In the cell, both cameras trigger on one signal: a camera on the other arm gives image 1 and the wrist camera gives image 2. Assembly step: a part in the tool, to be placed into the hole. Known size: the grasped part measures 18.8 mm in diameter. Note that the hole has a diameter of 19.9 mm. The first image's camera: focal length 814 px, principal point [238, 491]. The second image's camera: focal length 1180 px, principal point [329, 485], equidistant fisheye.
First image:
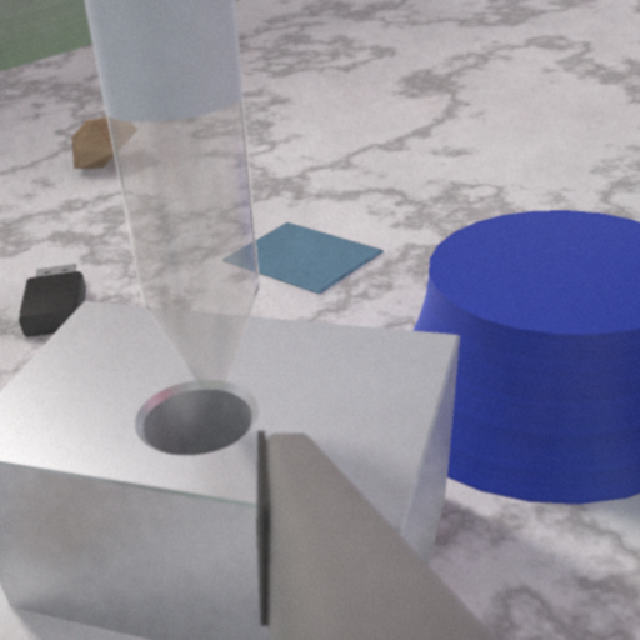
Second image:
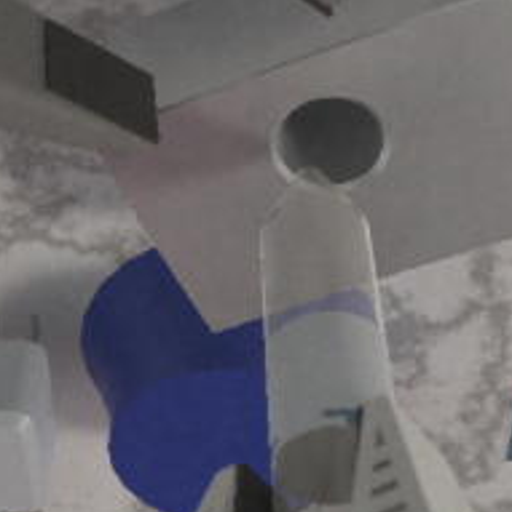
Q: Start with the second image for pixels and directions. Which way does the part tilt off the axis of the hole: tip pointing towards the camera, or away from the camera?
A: towards
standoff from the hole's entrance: 7.9 mm
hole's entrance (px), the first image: [196, 415]
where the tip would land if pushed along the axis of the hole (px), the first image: [219, 419]
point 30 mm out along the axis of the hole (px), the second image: [337, 246]
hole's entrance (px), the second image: [330, 146]
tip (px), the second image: [308, 176]
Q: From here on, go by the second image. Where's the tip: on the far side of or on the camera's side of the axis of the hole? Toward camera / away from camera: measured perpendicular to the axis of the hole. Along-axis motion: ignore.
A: far side
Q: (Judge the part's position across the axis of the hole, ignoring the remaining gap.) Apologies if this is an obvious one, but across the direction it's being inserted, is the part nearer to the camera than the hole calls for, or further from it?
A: further
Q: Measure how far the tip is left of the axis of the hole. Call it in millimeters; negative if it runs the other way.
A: +4.3
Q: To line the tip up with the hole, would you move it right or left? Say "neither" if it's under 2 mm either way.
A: right
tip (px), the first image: [213, 382]
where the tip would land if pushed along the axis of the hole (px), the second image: [307, 152]
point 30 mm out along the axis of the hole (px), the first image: [170, 260]
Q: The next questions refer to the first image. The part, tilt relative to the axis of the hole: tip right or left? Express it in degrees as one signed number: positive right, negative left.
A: -0.5
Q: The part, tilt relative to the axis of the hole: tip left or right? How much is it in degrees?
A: 0.5° left
